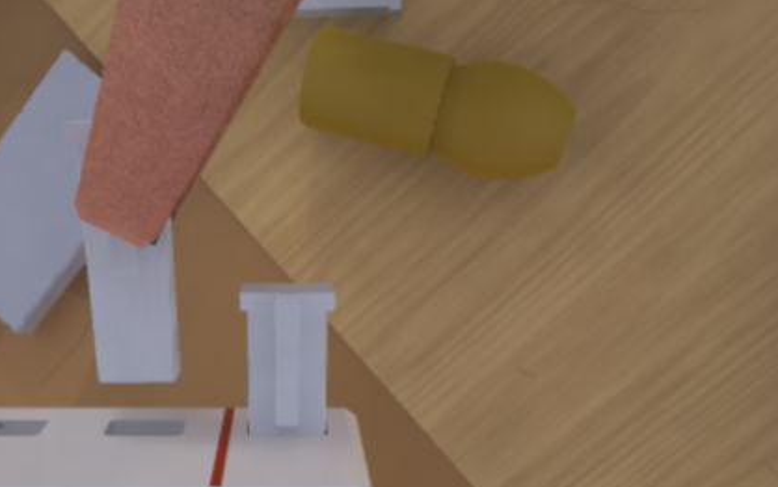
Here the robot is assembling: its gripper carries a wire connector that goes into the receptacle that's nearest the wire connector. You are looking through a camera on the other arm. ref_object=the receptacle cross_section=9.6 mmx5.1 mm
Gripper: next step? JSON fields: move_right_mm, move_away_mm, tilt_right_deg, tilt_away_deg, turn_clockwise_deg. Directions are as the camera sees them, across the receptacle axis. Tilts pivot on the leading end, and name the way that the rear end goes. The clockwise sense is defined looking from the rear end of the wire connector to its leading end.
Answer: {"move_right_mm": 0.2, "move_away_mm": 0.0, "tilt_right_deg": 1, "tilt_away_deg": 0, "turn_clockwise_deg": 0}

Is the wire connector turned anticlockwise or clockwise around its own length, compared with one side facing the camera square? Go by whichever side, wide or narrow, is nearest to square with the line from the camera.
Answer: clockwise
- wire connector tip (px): (140, 377)
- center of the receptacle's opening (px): (145, 427)
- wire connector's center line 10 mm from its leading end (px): (133, 293)
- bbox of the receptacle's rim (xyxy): [101, 420, 187, 435]
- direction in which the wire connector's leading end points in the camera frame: [0.01, 0.93, 0.38]

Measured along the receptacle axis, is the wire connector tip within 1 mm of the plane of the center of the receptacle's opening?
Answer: no
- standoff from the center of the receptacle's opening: 0.0064 m
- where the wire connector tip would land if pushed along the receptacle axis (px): (144, 427)
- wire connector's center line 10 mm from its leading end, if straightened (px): (134, 293)
